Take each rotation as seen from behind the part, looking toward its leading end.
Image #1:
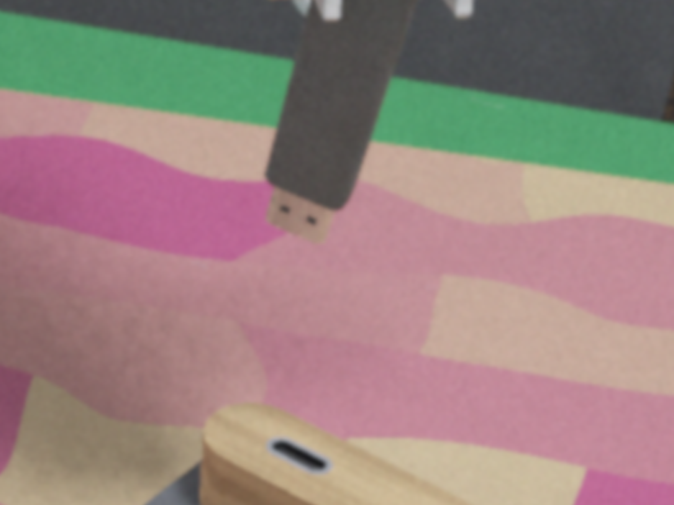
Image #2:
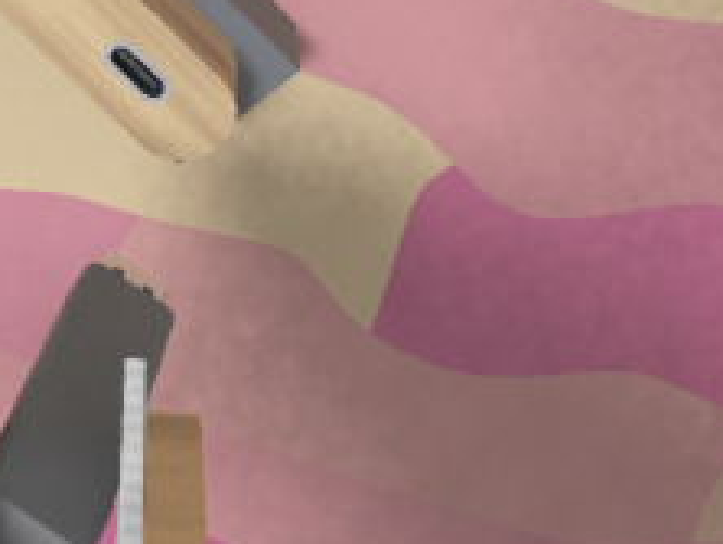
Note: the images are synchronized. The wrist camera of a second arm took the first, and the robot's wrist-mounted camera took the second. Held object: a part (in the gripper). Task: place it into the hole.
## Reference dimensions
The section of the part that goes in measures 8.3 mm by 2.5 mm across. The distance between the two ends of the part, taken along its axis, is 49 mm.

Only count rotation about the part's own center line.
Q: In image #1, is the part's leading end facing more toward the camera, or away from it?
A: Away

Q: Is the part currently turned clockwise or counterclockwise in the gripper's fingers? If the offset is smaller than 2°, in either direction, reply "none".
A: Clockwise

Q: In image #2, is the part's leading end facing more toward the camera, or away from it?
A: Away
